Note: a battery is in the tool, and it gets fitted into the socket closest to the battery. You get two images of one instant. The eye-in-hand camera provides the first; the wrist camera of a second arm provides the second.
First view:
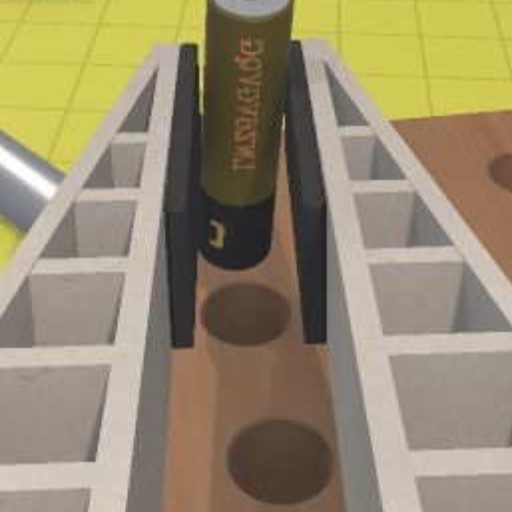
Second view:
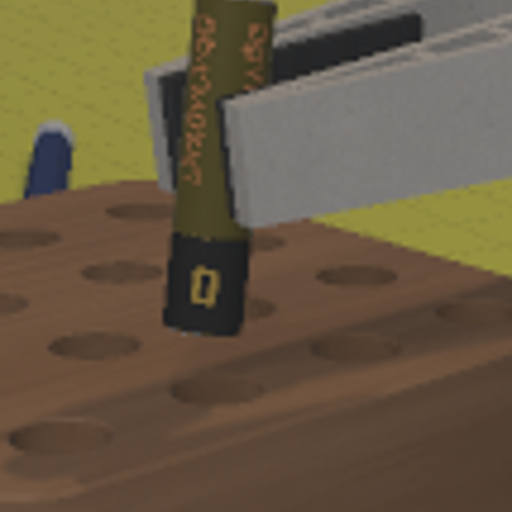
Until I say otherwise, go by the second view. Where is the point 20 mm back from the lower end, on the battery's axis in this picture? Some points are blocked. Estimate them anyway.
[217, 181]

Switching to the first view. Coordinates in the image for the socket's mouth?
[246, 312]

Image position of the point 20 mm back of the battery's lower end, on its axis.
[240, 139]

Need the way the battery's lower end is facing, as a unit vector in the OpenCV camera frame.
[-0.06, 0.81, 0.59]

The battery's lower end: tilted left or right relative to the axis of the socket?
left

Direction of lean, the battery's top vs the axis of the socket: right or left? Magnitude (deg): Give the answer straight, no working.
2.6° right

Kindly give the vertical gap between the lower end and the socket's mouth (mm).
9.6

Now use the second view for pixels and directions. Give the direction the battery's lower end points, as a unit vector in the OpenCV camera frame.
[-0.15, 0.95, 0.27]

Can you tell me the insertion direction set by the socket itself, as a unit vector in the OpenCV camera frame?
[-0.05, 0.91, 0.41]

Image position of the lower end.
[202, 330]

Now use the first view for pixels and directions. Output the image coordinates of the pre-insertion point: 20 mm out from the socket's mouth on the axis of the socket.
[247, 196]

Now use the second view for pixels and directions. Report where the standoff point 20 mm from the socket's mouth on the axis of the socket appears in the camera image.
[213, 247]

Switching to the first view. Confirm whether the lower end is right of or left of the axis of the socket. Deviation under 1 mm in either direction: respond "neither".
left

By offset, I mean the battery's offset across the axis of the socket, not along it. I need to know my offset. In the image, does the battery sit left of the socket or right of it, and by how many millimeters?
Left of it, 1.8 mm

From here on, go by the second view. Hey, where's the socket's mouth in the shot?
[217, 388]

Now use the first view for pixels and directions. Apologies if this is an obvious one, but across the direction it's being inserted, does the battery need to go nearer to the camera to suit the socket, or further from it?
nearer

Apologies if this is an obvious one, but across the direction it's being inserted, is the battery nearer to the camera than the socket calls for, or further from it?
further

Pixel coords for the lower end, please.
[233, 243]

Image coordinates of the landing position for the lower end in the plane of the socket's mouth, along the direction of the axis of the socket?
[233, 296]

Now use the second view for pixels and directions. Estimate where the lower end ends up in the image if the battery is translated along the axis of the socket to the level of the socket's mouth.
[204, 397]

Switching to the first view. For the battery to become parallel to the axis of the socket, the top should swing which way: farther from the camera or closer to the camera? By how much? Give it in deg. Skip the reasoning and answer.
10.3° farther

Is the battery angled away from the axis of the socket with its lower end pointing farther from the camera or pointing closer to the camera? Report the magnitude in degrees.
10.3° farther
